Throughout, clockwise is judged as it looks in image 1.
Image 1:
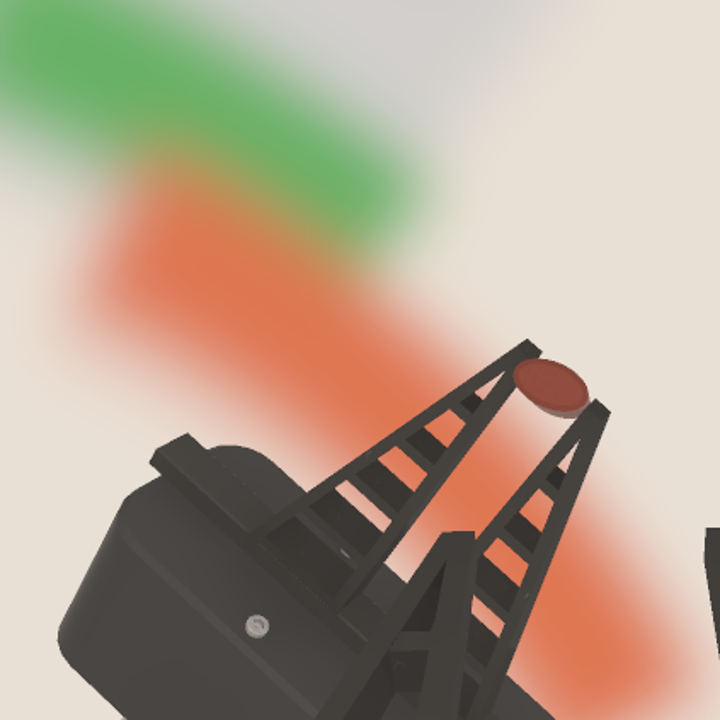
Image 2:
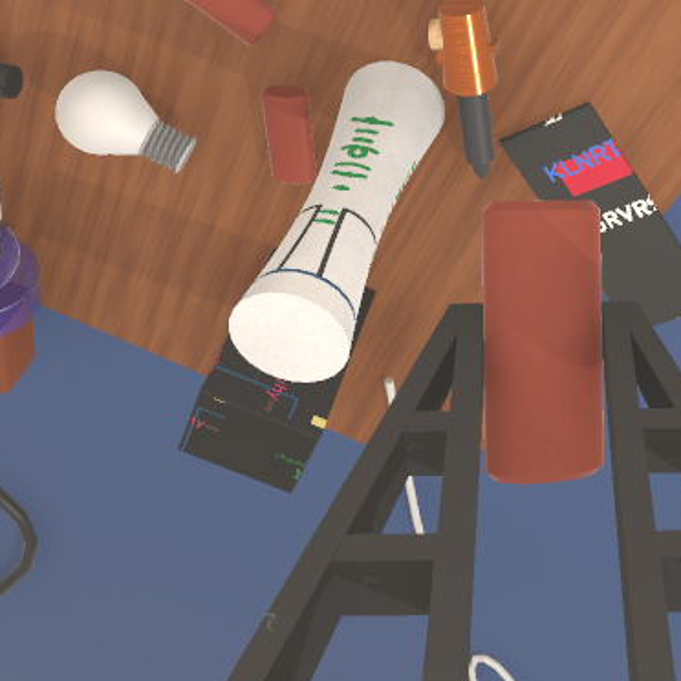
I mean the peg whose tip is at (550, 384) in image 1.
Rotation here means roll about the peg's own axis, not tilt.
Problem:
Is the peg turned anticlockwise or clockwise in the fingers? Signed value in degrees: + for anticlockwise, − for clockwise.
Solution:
18
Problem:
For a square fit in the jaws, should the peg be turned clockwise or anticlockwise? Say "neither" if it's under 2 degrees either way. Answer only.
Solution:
Clockwise
